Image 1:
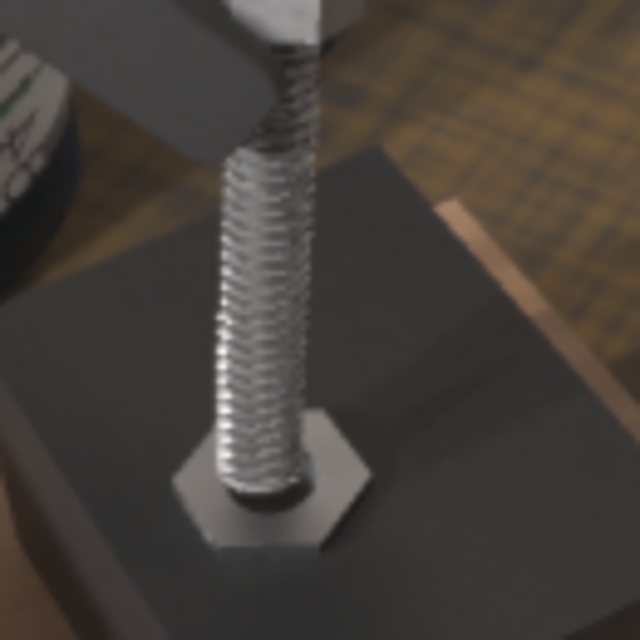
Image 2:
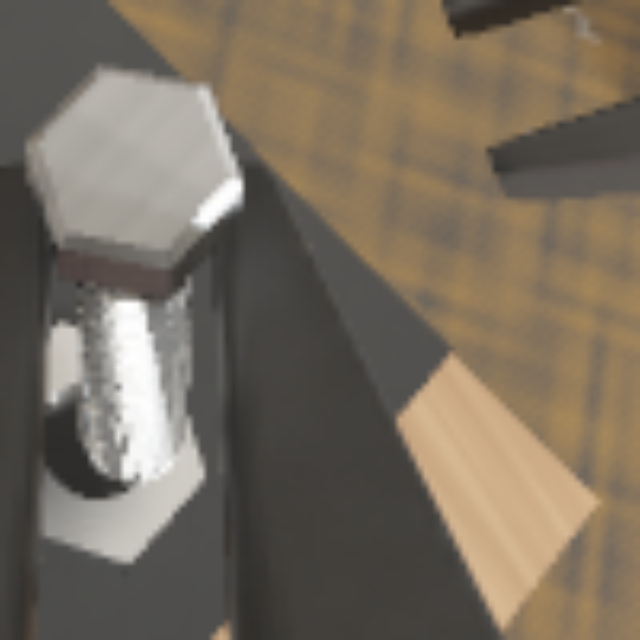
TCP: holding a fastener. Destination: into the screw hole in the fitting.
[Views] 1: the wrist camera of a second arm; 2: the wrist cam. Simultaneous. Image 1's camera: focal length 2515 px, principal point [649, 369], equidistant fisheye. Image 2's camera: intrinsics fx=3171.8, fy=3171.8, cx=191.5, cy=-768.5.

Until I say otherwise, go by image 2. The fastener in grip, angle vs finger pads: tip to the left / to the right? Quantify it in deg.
0°
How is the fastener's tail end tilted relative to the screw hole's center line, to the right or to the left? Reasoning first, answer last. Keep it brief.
Tip at [133, 432]
30 mm back along its center line: [133, 227]
If it were straight, that would be at [323, 237]
The difference has a component of 180.9 px to the left
At about 18.97 px/mm, that's 180.9 / 18.97 = 9.5 mm
Its tail end leans asin(9.5 / 30) = 18° that way, so its tip points to the right
So: Left
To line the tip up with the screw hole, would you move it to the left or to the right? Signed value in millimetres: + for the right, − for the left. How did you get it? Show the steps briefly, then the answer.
Tip at [133, 432], screw hole at [93, 440]
Gap along the axis ≈ 2.4 mm
Pushed straight in, it lands at [120, 446]
Its miss has a component of 26.7 px to the right
Scale that way ≈ 16.61 px/mm
Offset = 26.7 / 16.61 = 1.6 mm
So: -1.6
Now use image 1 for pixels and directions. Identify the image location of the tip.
[258, 471]
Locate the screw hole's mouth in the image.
[271, 477]
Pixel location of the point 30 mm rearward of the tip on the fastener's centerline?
[273, 68]
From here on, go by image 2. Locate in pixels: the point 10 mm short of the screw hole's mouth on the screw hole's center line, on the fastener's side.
[149, 381]
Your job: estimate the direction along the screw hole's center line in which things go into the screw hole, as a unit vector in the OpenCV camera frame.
[-0.33, 0.60, 0.73]
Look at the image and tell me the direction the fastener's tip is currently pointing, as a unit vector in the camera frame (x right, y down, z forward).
[-0.02, 0.63, 0.77]
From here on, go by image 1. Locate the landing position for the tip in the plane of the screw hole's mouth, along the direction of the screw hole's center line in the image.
[261, 493]
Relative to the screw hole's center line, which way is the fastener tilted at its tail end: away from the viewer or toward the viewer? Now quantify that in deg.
Away, 17°
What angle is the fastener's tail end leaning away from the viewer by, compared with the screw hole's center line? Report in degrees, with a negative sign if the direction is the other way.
17
